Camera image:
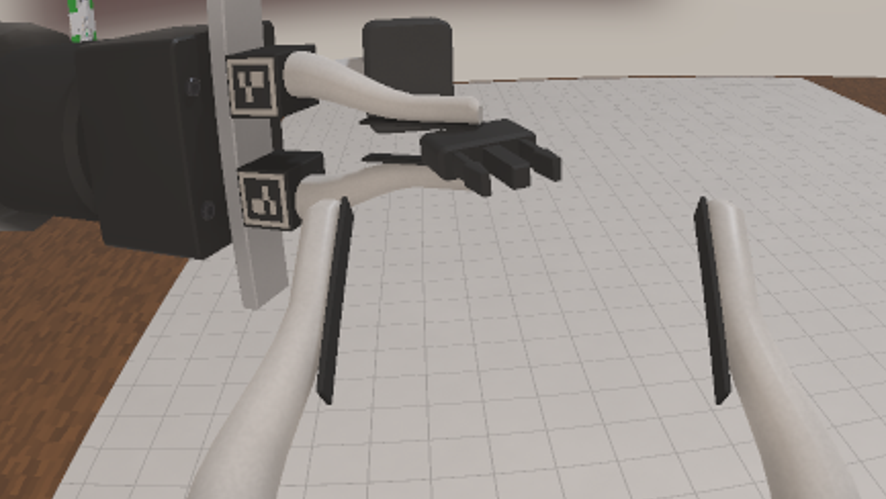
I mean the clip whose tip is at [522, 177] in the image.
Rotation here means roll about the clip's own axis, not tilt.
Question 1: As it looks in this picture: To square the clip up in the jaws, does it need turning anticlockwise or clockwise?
clockwise
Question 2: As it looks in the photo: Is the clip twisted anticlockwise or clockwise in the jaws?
anticlockwise
